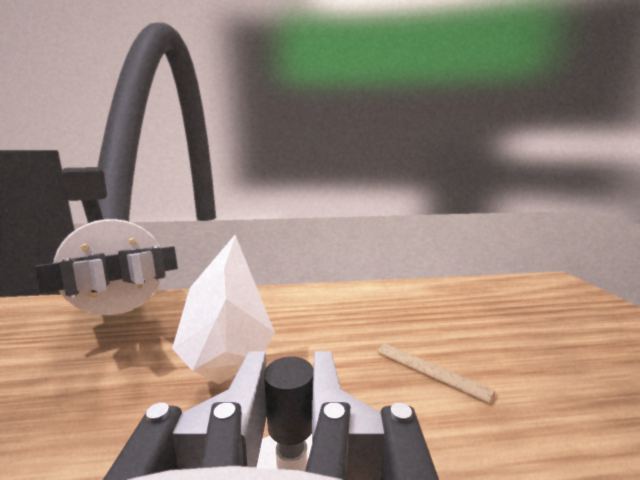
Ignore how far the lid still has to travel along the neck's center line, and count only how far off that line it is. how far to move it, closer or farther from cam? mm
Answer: closer, 0.9 mm
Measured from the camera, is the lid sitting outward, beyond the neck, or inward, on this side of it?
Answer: Outward
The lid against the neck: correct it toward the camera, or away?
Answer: toward the camera
